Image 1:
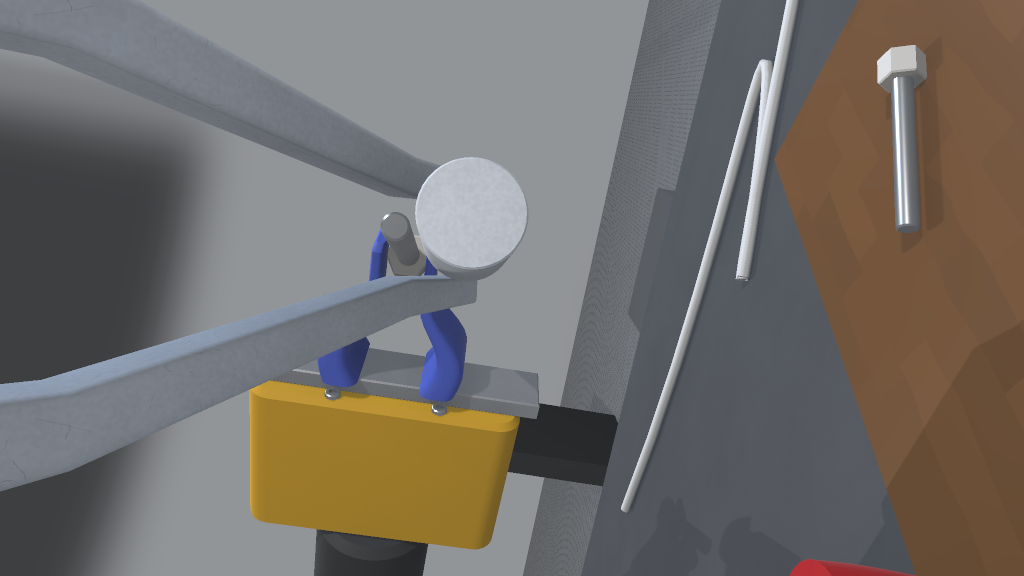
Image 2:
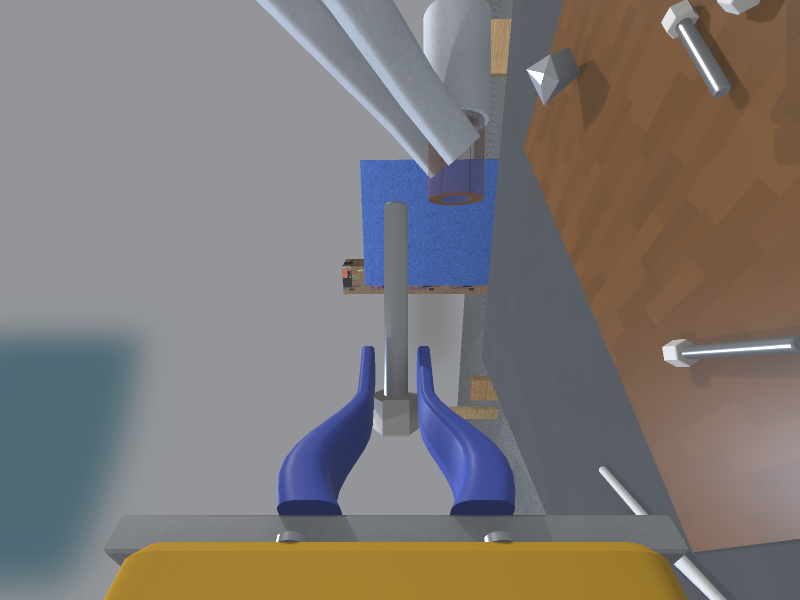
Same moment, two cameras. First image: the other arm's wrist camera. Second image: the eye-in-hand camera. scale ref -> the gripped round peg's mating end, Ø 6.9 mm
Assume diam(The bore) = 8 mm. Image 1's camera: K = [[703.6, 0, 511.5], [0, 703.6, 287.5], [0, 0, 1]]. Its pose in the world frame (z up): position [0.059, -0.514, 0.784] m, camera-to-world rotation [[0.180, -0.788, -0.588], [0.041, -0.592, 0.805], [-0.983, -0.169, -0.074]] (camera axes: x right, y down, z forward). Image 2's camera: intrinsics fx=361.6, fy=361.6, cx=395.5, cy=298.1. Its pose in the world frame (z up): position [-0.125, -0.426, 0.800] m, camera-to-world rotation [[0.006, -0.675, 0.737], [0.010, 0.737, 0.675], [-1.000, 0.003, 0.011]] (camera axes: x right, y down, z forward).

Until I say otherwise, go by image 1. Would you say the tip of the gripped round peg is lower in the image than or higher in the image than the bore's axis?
higher
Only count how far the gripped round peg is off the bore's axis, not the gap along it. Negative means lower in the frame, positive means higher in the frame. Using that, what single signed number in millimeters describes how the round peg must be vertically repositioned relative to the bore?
-5.0 mm
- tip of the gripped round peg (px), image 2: (396, 203)
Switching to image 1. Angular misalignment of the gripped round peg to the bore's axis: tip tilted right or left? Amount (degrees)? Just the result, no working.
0°
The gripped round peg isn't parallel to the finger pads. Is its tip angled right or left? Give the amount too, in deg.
0°
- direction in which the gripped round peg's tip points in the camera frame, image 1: [0.09, -0.07, -0.99]
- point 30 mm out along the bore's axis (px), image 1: (462, 260)
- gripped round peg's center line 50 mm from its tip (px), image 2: (395, 377)
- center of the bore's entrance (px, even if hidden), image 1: (465, 248)
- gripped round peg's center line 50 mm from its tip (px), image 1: (407, 252)
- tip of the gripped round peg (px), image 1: (395, 226)
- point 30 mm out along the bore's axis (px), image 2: (455, 306)
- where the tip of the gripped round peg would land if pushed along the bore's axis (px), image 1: (395, 225)
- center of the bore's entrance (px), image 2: (455, 199)
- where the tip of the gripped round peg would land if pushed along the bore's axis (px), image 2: (396, 201)
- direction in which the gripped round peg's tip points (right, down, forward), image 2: [0.00, -1.00, -0.02]
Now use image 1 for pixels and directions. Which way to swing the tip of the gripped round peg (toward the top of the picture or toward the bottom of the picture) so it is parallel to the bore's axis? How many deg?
down, 1°
